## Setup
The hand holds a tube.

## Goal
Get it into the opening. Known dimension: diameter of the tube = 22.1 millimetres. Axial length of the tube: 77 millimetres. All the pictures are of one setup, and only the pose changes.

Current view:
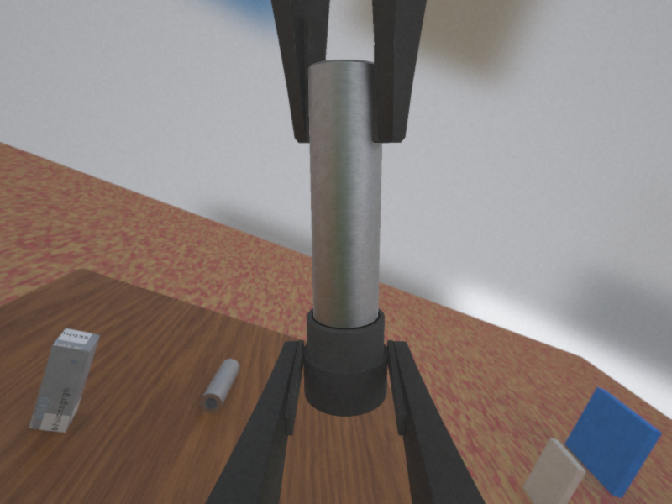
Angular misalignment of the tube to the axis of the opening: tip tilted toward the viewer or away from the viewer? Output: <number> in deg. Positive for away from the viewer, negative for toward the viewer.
0.0

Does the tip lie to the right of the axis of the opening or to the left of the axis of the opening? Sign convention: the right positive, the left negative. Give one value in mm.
0

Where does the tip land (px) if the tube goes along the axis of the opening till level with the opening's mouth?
(345, 314)

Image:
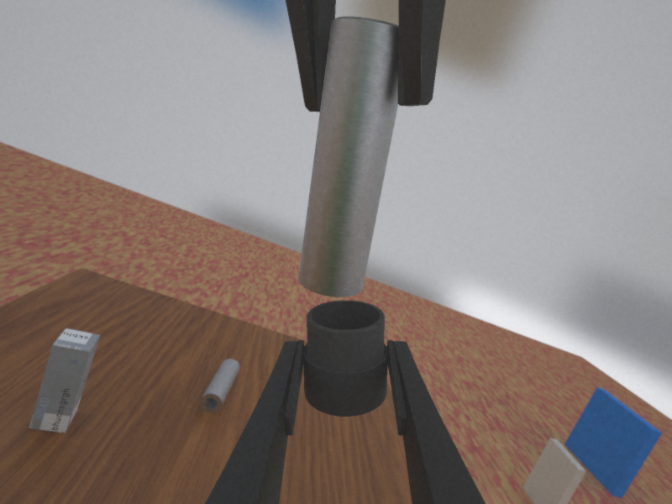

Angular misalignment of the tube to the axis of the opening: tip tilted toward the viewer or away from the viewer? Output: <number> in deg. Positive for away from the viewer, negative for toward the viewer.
5.4

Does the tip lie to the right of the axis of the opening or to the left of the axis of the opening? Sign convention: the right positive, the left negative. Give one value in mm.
-5

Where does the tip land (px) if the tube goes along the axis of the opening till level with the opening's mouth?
(331, 311)

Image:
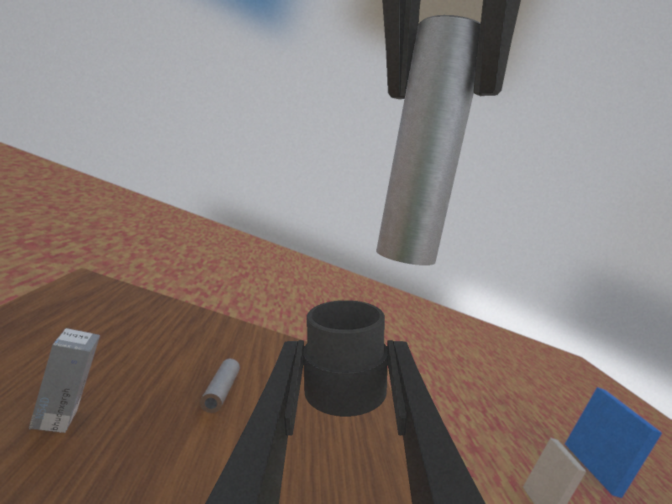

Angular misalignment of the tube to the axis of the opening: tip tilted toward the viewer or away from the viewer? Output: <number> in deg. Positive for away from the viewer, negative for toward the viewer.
-2.1

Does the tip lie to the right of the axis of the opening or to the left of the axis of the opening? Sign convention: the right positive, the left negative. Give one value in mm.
21

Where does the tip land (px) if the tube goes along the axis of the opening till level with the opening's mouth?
(403, 297)

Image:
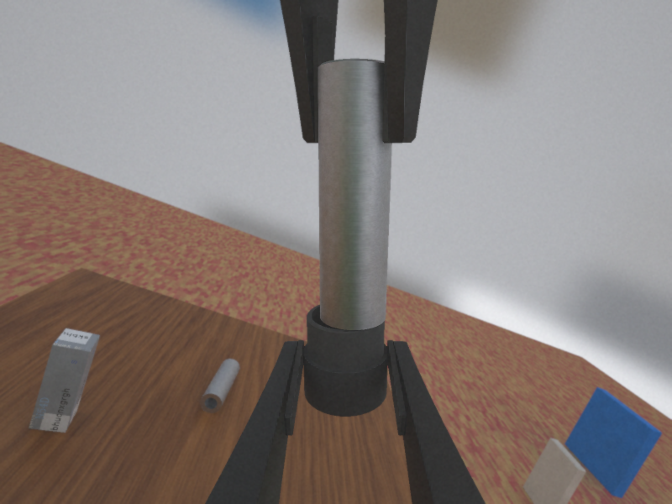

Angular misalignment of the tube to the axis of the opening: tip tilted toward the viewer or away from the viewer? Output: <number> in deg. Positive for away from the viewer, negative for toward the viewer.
-0.6

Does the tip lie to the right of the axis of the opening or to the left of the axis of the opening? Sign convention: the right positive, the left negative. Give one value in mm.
2

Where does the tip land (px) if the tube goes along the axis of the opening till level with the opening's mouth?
(352, 316)

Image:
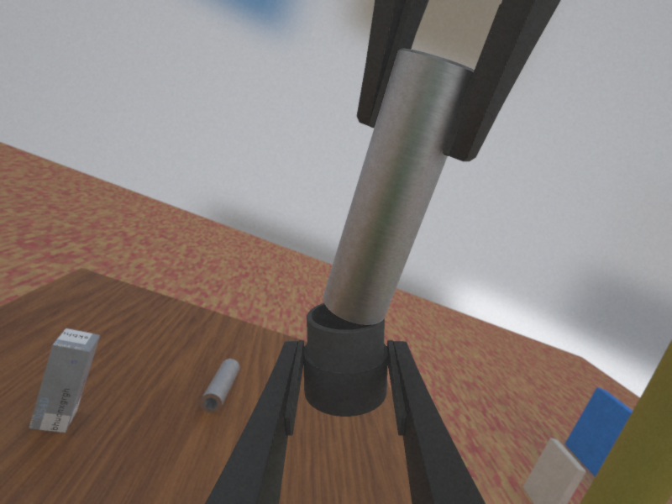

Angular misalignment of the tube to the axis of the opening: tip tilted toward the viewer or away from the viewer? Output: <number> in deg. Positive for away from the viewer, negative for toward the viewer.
9.0

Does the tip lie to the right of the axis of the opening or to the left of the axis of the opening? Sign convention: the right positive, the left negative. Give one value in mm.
3

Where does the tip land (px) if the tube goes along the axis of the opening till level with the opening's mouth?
(354, 314)

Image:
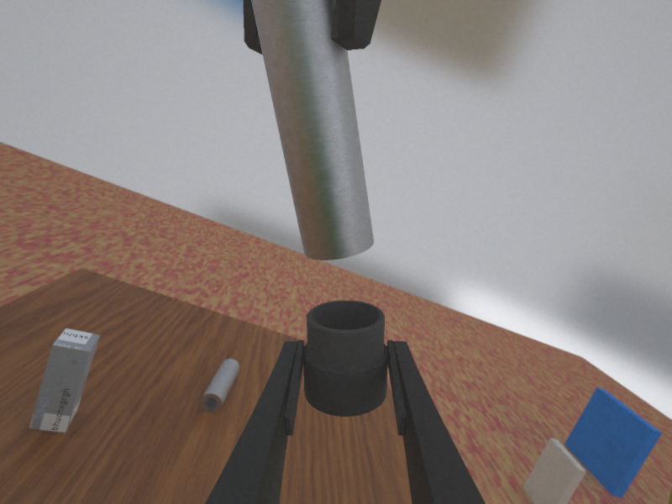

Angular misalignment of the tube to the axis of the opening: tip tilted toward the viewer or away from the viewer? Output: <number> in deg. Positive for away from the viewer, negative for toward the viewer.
5.3

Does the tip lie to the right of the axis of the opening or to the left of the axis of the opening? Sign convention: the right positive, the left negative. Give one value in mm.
-2

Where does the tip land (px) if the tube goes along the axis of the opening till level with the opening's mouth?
(339, 320)

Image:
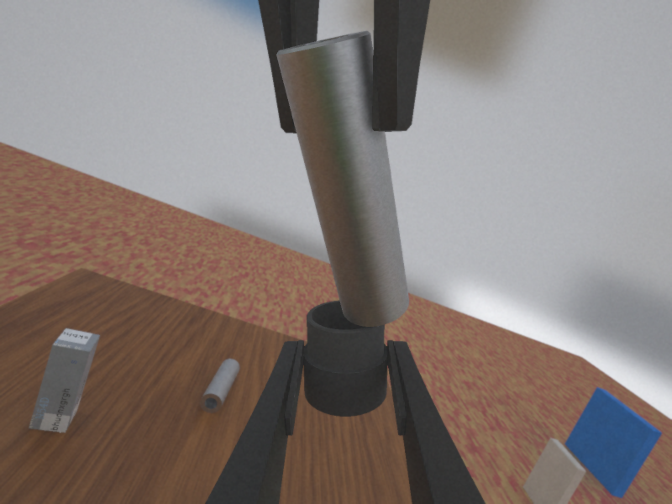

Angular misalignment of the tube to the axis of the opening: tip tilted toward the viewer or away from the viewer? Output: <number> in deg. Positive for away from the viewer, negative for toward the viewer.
15.7

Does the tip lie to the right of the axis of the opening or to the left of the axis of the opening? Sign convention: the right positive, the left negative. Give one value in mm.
10

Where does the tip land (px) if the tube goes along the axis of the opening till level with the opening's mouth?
(374, 319)
